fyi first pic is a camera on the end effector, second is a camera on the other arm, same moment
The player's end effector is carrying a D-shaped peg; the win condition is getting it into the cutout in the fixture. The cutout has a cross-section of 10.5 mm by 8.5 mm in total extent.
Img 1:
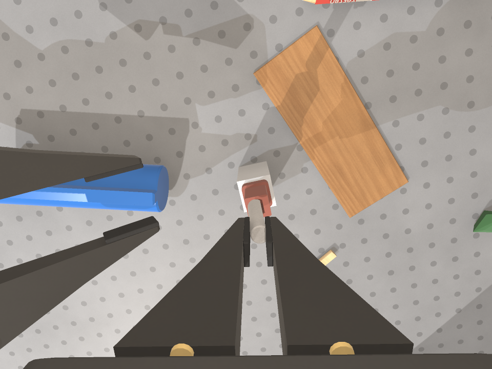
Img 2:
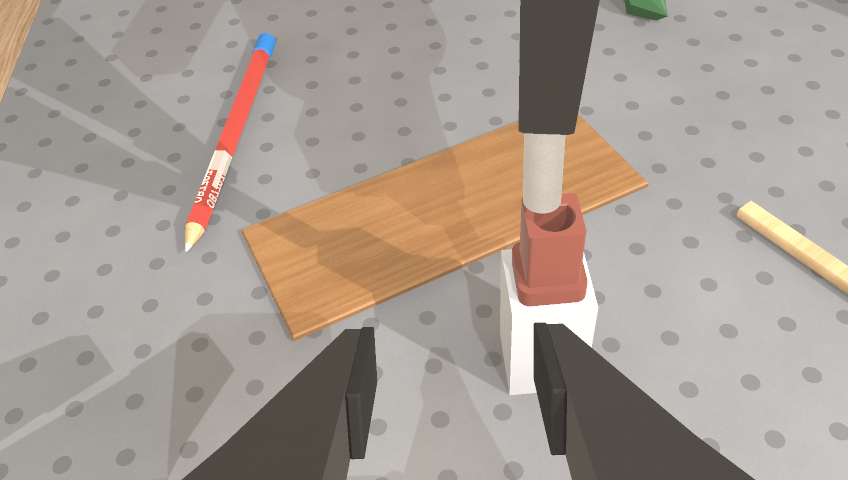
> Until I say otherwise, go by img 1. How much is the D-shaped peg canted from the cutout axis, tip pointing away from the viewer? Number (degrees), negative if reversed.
1
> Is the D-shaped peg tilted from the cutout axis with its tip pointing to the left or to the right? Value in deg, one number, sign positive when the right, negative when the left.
-2
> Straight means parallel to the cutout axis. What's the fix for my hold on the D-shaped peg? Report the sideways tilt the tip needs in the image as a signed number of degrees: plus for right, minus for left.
2°
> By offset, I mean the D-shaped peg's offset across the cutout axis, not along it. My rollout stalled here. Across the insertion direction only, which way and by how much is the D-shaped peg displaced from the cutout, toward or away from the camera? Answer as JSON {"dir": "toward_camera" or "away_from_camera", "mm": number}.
{"dir": "toward_camera", "mm": 3.2}
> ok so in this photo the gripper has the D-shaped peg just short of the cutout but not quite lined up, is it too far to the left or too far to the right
too far to the left
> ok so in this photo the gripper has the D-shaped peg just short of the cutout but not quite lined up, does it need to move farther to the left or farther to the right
farther to the right
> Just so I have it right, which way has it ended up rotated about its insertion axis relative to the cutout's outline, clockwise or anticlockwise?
Clockwise
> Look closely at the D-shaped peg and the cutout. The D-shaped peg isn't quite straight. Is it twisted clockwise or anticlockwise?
clockwise
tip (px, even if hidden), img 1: (255, 206)
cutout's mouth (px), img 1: (258, 207)
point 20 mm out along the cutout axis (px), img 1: (259, 220)
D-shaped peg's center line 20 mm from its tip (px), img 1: (257, 219)
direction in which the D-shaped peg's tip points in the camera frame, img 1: [-0.03, -0.28, 0.96]
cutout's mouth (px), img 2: (553, 215)
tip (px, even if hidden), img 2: (541, 201)
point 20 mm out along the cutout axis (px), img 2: (558, 156)
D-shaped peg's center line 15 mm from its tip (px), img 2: (543, 155)
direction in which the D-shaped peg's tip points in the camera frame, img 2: [0.08, 0.68, 0.73]
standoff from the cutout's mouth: 6.3 mm
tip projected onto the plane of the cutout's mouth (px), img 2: (540, 219)
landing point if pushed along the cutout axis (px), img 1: (255, 202)
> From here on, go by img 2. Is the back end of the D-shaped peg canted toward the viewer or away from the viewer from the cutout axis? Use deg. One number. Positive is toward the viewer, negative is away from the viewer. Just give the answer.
-2
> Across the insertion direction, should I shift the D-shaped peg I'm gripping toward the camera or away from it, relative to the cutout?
I should shift it away from the camera.
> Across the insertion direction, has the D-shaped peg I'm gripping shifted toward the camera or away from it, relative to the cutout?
It has shifted toward the camera.
